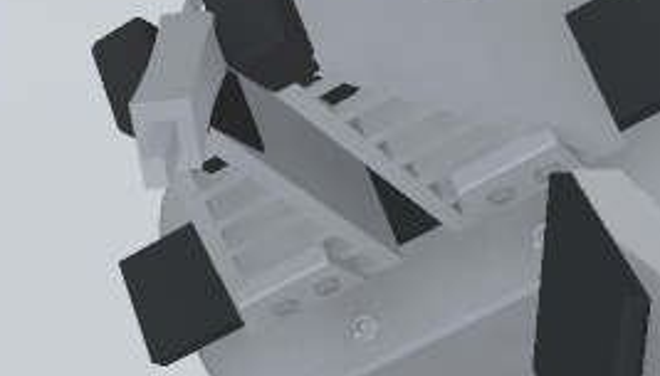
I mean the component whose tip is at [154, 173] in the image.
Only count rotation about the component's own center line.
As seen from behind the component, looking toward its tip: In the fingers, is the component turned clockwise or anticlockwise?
Anticlockwise
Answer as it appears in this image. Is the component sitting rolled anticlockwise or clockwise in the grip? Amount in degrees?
25° clockwise
